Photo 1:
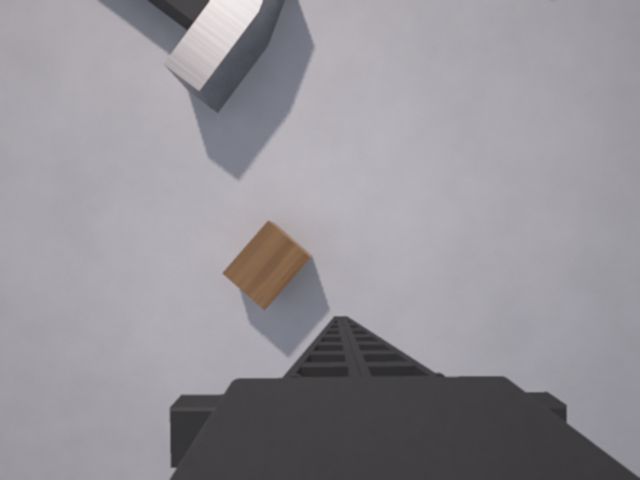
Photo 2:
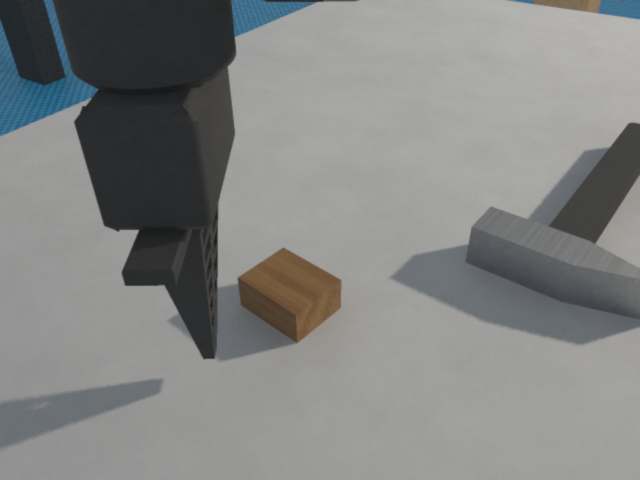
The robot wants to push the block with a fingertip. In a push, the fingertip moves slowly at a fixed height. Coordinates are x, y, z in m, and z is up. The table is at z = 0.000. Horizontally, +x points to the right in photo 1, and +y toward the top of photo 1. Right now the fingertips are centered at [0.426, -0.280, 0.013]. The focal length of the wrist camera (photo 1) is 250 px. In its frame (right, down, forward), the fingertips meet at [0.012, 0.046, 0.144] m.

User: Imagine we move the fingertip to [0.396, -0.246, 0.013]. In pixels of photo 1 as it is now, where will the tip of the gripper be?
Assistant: [287, 261]

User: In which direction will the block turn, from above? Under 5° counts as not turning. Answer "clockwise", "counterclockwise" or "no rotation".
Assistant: counterclockwise
